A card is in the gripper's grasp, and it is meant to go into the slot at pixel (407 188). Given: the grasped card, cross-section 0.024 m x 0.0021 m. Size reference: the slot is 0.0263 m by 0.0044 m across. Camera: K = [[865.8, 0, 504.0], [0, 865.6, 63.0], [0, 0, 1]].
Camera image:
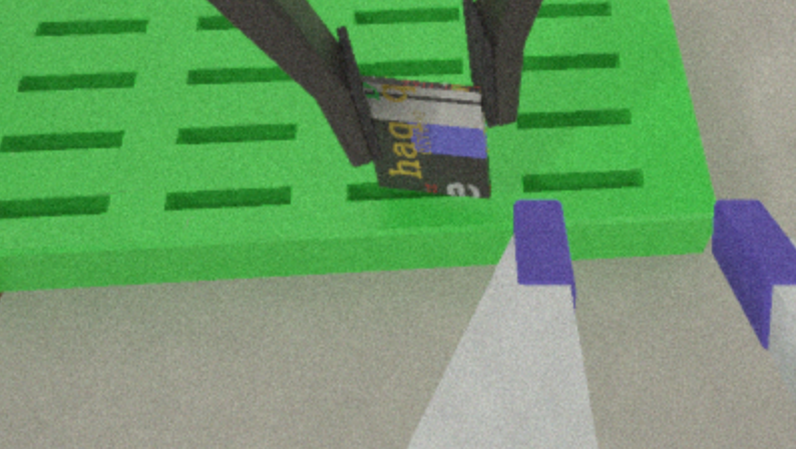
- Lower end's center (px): [435, 189]
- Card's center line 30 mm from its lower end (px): [418, 91]
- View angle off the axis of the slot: 28°
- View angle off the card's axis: 38°
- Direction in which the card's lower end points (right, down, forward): [0.05, 0.71, 0.70]
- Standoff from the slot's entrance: 4 mm
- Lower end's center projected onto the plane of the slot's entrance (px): [435, 197]
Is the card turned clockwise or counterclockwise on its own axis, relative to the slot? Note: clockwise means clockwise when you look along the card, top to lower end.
Clockwise
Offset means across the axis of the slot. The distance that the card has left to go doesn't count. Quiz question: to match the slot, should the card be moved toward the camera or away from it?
Away from it
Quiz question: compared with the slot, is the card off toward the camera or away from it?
Toward it
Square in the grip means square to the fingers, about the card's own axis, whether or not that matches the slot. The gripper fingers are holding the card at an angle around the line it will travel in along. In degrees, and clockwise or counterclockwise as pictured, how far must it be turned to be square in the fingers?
27 degrees, counterclockwise
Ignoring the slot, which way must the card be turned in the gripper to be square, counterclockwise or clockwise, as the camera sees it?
It must be turned counterclockwise in the gripper.
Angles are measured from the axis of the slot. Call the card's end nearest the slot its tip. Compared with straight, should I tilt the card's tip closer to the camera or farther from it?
Farther from the camera.
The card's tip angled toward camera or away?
toward
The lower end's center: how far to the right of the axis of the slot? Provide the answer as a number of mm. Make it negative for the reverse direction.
6
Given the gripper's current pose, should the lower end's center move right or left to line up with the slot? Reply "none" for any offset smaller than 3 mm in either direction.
Left
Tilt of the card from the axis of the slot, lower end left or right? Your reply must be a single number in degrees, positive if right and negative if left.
3
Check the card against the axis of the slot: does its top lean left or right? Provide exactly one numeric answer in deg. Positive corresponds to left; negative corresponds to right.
3
